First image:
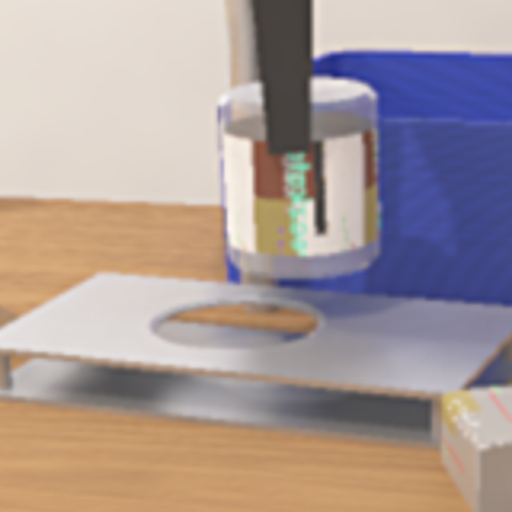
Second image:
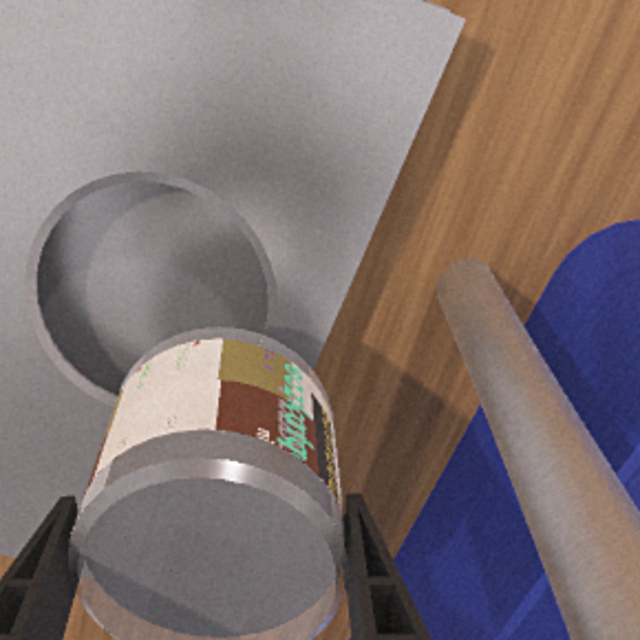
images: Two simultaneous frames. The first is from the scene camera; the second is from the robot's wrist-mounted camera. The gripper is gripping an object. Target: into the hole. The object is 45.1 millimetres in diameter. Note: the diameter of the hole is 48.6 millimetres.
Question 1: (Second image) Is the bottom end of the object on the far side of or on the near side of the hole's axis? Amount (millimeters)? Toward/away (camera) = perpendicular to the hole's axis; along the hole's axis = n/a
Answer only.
far side, 16 mm

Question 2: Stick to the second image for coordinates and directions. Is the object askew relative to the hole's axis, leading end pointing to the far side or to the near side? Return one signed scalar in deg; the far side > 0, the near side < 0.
1
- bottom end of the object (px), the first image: (304, 260)
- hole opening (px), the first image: (237, 321)
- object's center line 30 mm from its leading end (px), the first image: (300, 159)
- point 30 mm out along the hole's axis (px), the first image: (231, 221)
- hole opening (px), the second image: (151, 306)
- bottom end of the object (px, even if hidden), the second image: (223, 425)
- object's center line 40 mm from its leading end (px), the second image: (210, 547)
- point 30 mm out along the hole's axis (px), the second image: (130, 374)
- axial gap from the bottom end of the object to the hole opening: 14 mm
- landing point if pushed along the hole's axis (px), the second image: (227, 392)
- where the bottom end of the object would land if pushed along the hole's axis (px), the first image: (306, 305)
